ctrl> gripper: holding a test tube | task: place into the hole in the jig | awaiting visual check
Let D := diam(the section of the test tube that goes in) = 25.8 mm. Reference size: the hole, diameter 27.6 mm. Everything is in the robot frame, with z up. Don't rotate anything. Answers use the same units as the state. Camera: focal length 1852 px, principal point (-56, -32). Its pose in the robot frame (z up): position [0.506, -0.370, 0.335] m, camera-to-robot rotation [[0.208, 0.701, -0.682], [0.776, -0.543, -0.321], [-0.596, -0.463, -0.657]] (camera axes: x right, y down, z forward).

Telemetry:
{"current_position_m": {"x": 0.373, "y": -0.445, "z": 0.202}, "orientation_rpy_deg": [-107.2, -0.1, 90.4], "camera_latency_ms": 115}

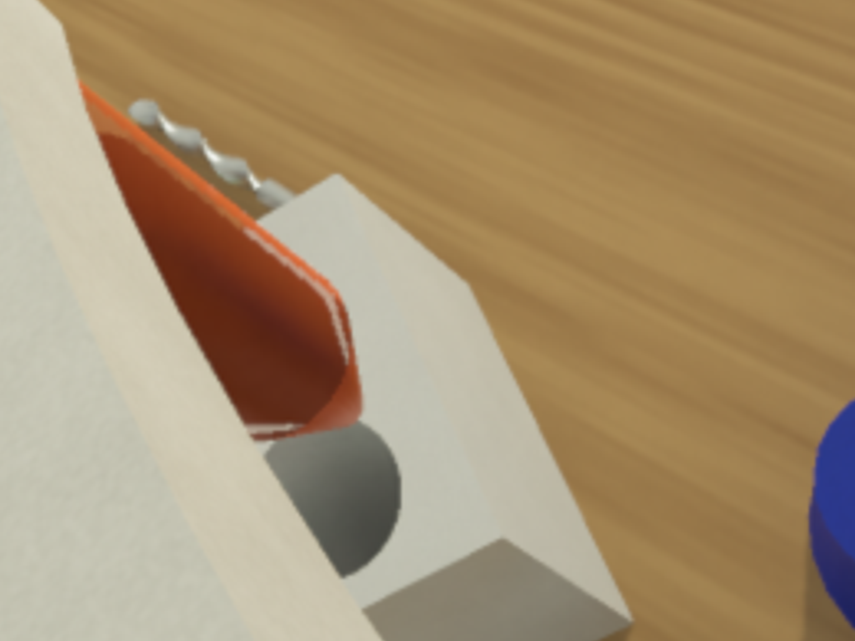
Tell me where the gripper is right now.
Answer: {"x": 0.373, "y": -0.445, "z": 0.202}

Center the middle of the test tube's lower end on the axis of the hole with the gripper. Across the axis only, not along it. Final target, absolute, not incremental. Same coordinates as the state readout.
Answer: {"x": 0.365, "y": -0.466, "z": 0.202}

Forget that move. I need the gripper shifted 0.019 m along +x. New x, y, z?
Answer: {"x": 0.392, "y": -0.445, "z": 0.202}
